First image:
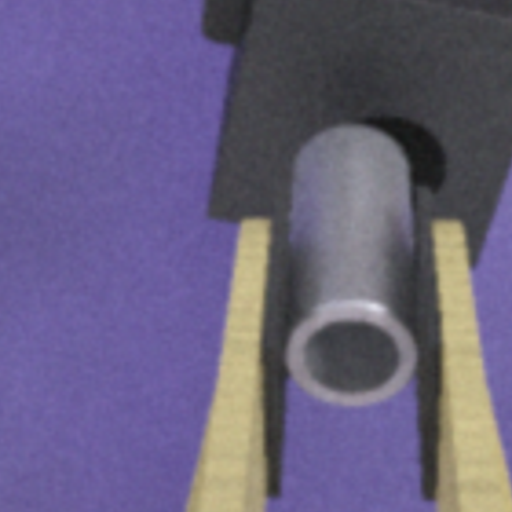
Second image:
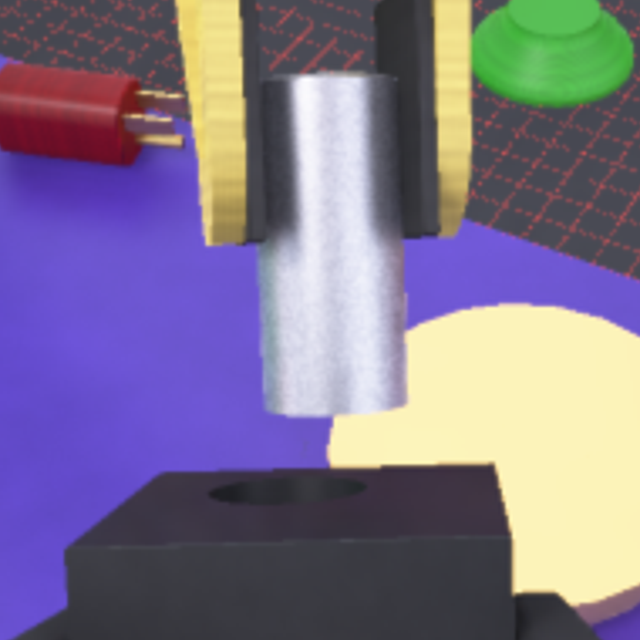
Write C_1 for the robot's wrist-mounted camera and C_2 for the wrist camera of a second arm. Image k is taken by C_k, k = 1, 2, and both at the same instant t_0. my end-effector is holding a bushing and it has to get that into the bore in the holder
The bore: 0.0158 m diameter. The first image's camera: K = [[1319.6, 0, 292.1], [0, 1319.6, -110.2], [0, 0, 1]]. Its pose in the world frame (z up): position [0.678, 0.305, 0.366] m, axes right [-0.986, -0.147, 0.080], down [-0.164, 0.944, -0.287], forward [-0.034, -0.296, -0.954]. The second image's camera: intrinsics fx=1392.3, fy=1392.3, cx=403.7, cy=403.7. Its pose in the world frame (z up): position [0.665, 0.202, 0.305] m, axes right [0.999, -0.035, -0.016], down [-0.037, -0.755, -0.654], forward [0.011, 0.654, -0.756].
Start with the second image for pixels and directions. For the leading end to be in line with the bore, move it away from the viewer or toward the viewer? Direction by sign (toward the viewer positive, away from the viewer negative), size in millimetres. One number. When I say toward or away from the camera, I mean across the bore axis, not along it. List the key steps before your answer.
The second image: leading end at (336, 405), bore at (287, 489)
The first image: leading end at (350, 173), bore at (385, 166)
Let g be the gap along the axis, d the offset away from the second image's camera, and s the offset to the right in the second image
s ≈ 5.1 mm
In the second image it looks 7.8 mm out along the axis: 0.99 g + 0.17 d = 7.8
In the first image it looks 0.7 mm out along the axis: 0.61 g + 0.79 d - 0.13 s = 0.7
Solving: g = 8.7 mm, d = -5.0 mm
So: -5.0
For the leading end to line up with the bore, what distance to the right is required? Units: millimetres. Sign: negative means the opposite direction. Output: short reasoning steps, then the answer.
Leading end at (336, 405), bore at (287, 489)
Gap along the axis ≈ 8.7 mm
Pushed straight in, it lands at (340, 496)
Its miss has a component of 52.4 px to the right
Scale that way ≈ 10.28 px/mm
Offset = 52.4 / 10.28 = 5.1 mm
So: -5.1
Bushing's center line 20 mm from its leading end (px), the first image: (351, 286)
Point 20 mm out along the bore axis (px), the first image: (389, 274)
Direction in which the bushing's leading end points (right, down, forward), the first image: [0.04, -0.41, 0.91]
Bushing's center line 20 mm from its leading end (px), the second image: (328, 193)
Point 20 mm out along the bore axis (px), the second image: (278, 287)
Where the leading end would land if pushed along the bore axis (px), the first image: (350, 130)
